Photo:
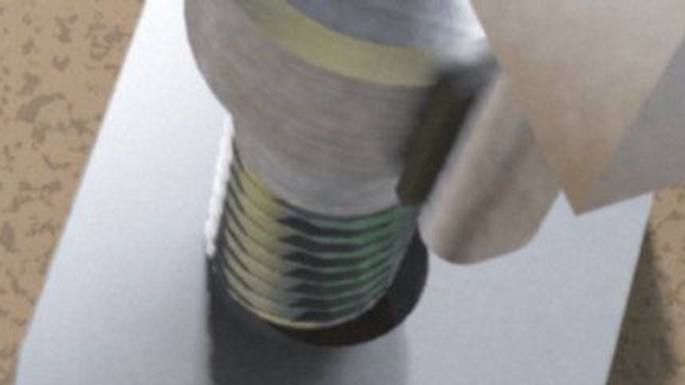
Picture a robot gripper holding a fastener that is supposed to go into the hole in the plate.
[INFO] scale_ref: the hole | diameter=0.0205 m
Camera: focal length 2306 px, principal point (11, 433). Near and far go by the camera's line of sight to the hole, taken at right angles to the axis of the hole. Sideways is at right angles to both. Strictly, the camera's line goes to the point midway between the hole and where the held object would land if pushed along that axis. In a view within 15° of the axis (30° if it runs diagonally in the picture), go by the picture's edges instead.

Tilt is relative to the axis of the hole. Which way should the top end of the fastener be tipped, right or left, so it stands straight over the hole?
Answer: It should be tipped right.
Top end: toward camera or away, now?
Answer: toward
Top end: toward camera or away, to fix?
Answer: away
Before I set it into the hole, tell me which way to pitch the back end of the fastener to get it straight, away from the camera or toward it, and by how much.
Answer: Away from the camera by 2°
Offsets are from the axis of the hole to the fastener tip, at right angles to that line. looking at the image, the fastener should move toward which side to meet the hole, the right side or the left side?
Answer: the right side
